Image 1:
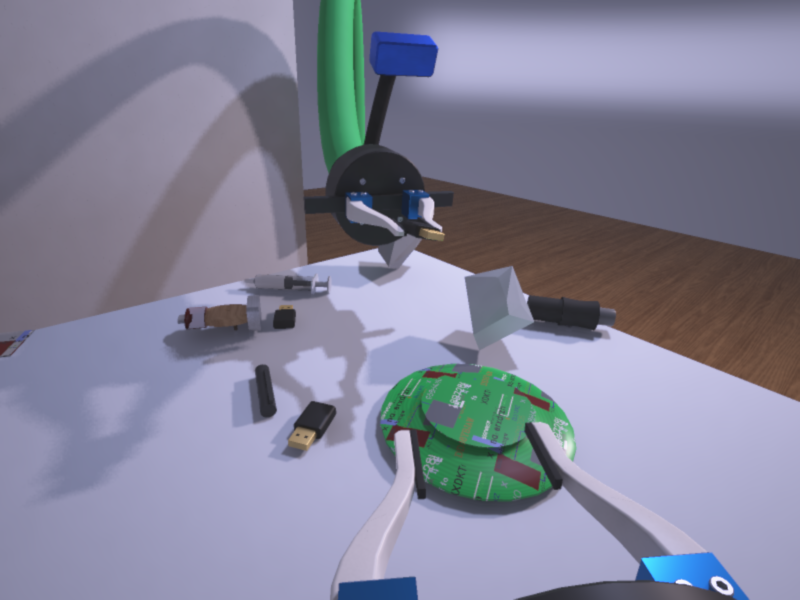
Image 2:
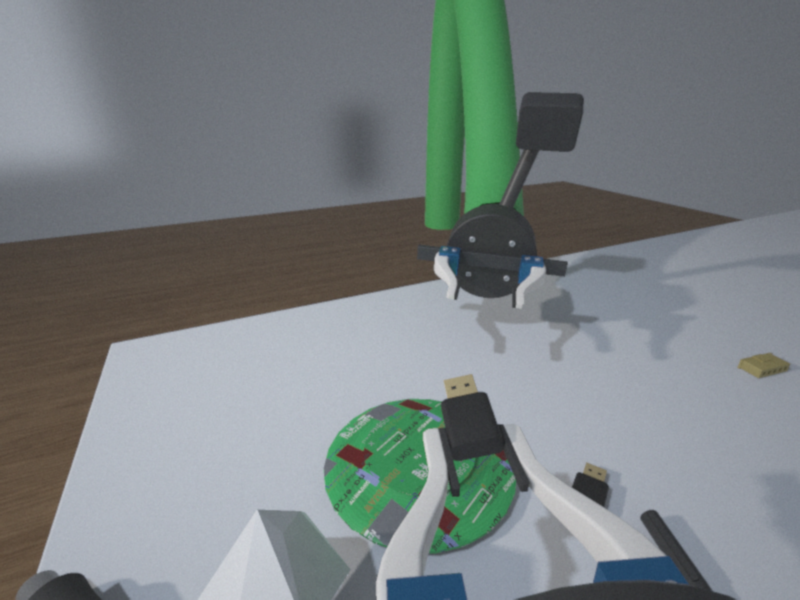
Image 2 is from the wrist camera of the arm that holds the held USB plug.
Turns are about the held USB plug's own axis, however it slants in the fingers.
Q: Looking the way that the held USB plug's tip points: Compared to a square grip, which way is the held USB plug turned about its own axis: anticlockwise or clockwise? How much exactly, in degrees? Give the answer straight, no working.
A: 12° anticlockwise
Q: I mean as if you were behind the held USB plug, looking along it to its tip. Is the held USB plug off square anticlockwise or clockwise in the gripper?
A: anticlockwise
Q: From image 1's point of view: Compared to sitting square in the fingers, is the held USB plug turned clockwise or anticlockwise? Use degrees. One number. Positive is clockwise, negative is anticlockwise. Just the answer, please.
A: 12
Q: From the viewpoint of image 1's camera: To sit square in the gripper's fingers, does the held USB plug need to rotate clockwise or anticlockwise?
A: anticlockwise
